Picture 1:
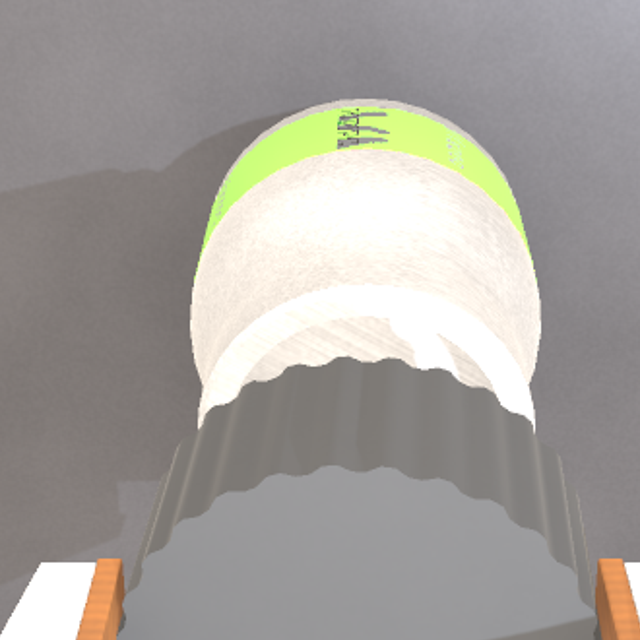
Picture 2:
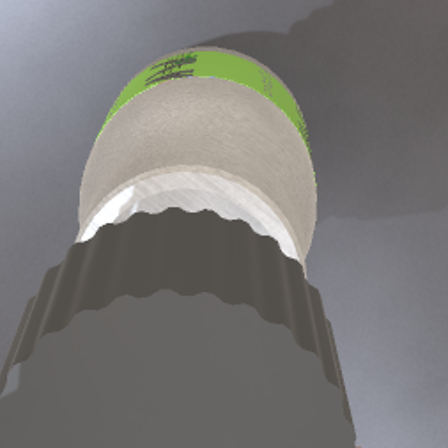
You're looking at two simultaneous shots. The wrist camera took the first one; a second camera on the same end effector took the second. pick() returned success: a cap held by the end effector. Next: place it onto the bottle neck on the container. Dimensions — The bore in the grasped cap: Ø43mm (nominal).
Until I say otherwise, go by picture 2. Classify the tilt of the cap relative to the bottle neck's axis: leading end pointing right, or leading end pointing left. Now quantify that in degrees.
3 degrees left
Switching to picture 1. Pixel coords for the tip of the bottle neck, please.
(366, 440)
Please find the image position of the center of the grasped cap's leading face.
(367, 546)
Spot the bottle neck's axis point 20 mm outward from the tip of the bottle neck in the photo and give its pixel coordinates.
(367, 537)
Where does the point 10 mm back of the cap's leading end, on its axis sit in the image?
(362, 604)
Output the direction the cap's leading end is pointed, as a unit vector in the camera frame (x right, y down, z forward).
[0.05, -0.40, 0.92]
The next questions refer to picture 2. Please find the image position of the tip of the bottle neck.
(186, 287)
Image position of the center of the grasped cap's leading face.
(175, 368)
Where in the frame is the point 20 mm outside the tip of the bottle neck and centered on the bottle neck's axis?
(175, 367)
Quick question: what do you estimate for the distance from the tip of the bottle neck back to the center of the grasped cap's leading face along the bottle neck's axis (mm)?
20.9
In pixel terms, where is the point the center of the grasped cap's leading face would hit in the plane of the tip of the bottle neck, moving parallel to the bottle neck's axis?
(186, 284)
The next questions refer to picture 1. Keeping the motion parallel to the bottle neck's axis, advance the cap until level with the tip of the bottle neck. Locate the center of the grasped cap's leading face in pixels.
(366, 443)
